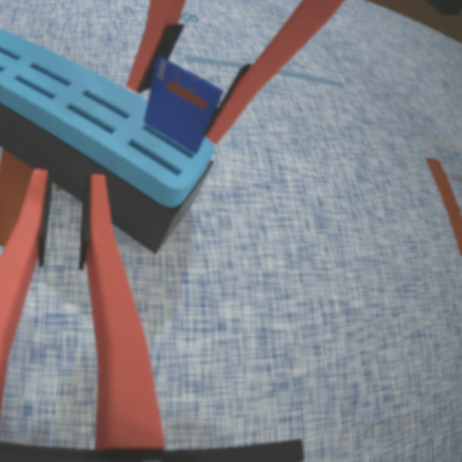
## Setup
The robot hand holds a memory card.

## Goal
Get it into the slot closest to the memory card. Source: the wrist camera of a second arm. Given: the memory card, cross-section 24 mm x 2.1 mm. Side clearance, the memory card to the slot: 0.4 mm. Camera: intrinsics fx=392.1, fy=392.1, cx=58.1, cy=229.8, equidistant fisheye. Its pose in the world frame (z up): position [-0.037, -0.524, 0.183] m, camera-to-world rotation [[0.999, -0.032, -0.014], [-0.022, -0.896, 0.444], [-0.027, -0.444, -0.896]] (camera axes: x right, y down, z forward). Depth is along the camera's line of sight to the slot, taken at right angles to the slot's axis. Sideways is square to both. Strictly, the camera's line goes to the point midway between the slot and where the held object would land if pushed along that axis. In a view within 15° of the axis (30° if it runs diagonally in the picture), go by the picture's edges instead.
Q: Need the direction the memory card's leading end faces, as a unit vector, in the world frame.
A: [0.00, 0.00, -1.00]

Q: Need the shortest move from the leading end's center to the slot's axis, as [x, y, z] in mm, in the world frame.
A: [-3.1, 2.4, 0.0]

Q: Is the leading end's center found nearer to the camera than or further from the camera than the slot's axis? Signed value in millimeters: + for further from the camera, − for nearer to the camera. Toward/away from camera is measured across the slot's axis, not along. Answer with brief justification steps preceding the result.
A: Leading end at (170, 136), slot at (154, 156)
Gap along the axis ≈ 16.0 mm
Pushed straight in, it lands at (162, 161)
Its miss has a component of 2.0 px nearer to the camera
Scale that way ≈ 1.88 px/mm
Offset = 2.0 / 1.88 = 1.1 mm
Answer: -1.1

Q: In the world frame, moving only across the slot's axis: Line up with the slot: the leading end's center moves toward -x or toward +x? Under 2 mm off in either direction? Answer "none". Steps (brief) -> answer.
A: Move to the right ≈ -3.8 mm, along [0.92, -0.39, 0.00]
Move further from the camera ≈ 1.0 mm, along [0.39, 0.92, 0.00]
x: -3.8 × 0.92 + 1.0 × 0.39 = -3.1 mm
Answer: -x

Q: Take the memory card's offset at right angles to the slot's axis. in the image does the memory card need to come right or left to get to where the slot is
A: left

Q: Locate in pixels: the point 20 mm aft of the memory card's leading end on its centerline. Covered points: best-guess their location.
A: (182, 99)

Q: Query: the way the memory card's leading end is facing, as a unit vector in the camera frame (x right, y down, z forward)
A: [0.03, 0.44, 0.90]
